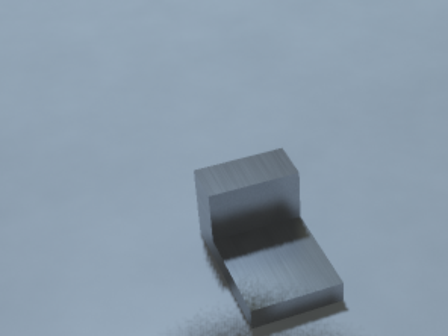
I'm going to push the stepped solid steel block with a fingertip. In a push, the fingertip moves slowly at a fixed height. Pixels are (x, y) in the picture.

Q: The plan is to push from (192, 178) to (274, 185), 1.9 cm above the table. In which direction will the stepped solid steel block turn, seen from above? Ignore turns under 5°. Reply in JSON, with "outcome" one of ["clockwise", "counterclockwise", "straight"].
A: {"outcome": "clockwise"}
